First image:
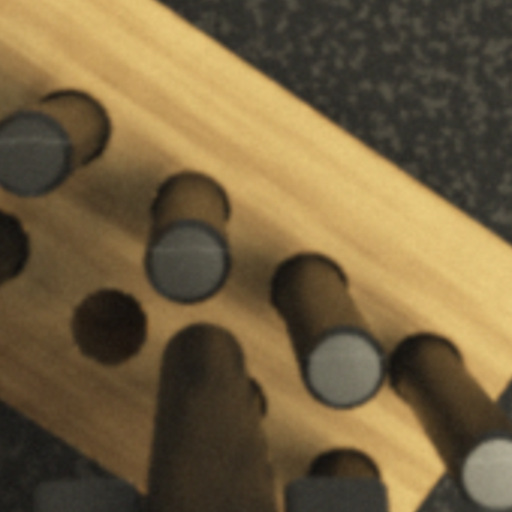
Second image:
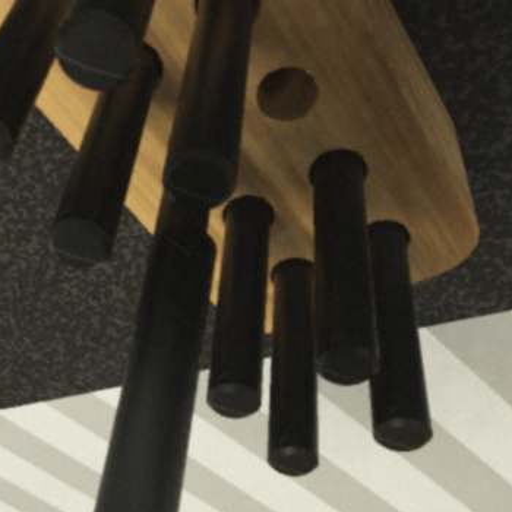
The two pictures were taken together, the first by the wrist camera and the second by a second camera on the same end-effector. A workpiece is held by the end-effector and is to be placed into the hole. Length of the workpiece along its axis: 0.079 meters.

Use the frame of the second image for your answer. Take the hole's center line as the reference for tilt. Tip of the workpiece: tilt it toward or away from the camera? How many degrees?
Away, 2°

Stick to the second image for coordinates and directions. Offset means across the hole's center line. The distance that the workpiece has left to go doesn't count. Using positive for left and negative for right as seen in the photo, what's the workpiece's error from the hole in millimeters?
+13.7 mm
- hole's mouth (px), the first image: (109, 327)
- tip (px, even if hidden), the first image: (203, 362)
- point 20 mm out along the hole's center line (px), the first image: (99, 356)
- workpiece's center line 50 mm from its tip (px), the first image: (208, 475)
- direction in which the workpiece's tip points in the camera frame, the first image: [-0.01, -0.07, 1.00]
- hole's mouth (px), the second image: (286, 95)
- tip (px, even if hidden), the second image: (186, 244)
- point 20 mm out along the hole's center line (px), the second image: (284, 158)
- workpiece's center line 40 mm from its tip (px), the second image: (141, 485)
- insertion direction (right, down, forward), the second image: [0.19, -0.75, 0.63]
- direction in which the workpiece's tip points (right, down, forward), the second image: [0.21, -0.77, 0.60]
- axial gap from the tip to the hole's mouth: 43.3 mm
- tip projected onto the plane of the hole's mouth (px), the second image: (210, 92)
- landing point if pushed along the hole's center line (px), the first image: (202, 296)
